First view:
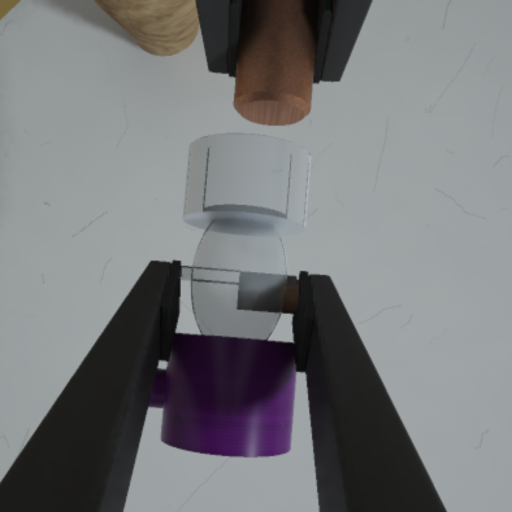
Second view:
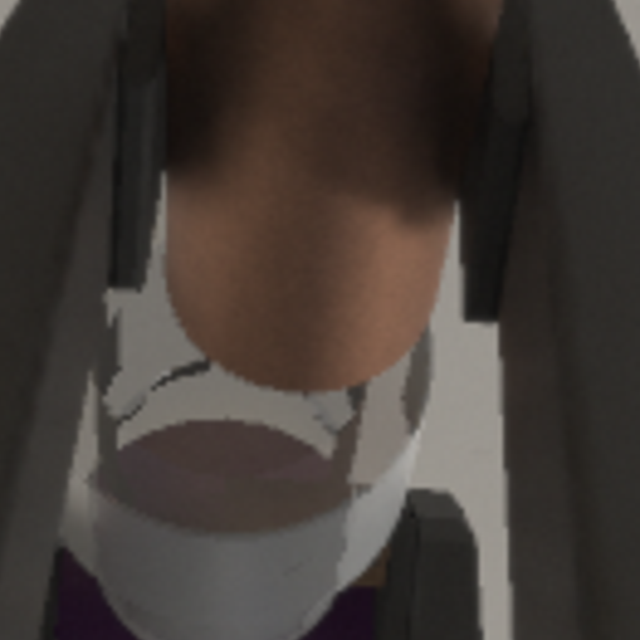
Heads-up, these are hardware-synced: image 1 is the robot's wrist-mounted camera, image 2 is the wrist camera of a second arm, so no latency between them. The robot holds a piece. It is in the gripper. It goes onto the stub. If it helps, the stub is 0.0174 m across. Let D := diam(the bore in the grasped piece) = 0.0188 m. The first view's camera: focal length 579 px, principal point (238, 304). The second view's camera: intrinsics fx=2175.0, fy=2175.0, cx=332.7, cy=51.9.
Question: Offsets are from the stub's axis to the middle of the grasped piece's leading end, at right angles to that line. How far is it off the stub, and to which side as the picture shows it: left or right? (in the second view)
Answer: 4.1 mm to the left
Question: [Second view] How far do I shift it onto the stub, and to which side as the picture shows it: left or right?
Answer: 4.1 mm to the right
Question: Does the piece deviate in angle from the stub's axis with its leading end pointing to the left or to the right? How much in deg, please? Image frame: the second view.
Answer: 0°
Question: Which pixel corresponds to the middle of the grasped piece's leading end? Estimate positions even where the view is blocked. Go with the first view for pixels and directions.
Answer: (249, 154)
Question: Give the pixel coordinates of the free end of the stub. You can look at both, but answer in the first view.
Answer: (271, 113)
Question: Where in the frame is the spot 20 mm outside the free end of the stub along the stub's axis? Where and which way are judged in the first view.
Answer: (264, 201)
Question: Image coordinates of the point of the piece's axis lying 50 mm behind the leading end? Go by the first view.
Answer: (230, 378)
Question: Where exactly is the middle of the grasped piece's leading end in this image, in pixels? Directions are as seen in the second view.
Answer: (232, 346)
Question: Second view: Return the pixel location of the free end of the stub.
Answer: (301, 279)
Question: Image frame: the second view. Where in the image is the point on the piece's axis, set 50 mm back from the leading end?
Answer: (215, 614)
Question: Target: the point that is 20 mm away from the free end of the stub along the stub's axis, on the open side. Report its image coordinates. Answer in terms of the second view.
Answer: (285, 415)
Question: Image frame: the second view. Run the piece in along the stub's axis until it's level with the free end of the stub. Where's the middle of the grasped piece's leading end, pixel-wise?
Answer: (237, 277)
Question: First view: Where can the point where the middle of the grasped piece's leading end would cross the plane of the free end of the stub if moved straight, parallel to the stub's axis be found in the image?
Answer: (253, 112)
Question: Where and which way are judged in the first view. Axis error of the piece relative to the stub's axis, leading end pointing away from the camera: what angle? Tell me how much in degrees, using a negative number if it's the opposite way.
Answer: 0
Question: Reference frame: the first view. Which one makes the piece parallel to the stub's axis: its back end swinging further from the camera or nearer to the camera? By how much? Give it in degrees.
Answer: 0°
